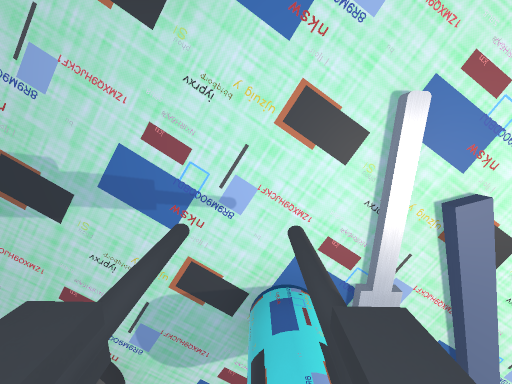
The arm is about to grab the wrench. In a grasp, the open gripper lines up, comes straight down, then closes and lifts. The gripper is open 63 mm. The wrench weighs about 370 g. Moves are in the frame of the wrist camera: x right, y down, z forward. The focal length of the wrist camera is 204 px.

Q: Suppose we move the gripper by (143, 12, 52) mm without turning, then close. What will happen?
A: It's held firmly, and lifts cleanly.

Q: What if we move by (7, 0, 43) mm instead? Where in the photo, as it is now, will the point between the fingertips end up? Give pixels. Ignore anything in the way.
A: (251, 221)

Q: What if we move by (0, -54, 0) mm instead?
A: (238, 148)

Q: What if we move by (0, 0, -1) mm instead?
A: (238, 230)

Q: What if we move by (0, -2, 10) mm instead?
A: (240, 225)
